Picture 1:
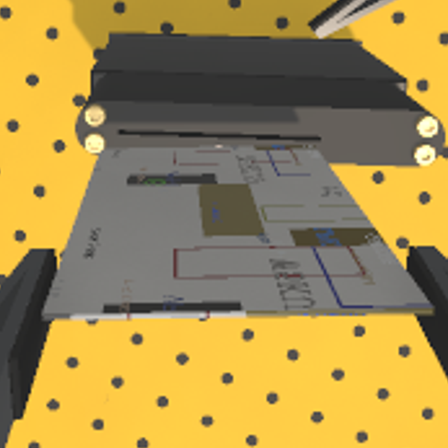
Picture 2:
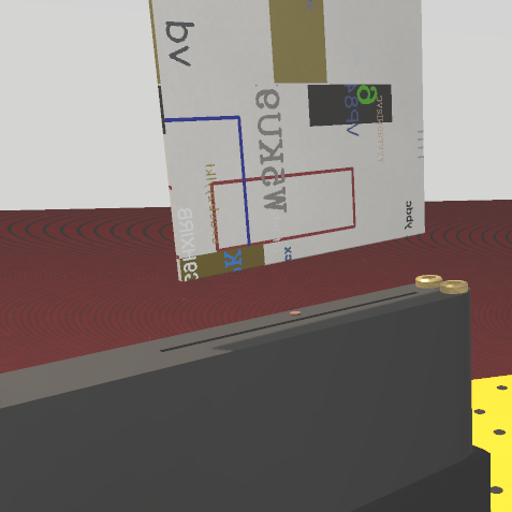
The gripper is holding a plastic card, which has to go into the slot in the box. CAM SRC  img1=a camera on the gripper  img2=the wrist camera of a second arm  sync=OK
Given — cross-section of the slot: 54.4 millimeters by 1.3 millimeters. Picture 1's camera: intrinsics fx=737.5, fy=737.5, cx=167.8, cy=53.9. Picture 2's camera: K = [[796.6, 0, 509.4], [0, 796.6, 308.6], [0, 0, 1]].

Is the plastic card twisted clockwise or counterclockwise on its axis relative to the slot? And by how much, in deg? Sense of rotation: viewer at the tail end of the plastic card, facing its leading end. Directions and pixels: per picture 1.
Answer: Counterclockwise, 3°
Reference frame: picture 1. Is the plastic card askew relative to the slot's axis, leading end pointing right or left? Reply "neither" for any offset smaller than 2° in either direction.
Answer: neither
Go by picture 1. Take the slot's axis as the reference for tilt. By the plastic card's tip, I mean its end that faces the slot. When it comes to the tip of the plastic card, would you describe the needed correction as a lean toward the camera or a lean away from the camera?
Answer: Toward
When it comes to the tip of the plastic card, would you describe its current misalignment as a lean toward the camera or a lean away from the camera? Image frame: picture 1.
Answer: Away
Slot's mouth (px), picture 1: (219, 135)
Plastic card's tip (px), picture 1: (207, 148)
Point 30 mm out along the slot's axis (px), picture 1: (225, 173)
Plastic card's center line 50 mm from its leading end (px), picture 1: (220, 220)
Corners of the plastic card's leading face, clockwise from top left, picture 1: (105, 148), (308, 144), (308, 148), (106, 151)
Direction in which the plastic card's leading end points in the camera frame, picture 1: [0.00, -0.14, 0.99]
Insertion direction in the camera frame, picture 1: [0.02, -0.18, 0.98]
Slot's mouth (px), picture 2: (306, 317)
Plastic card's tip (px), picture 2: (318, 254)
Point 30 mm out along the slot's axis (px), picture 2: (294, 152)
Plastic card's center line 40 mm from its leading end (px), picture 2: (305, 23)
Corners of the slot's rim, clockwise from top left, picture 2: (164, 349), (411, 292), (415, 293), (168, 350)
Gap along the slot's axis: 11.4 mm
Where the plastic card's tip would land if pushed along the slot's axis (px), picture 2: (322, 314)
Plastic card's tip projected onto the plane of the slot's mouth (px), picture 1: (205, 135)
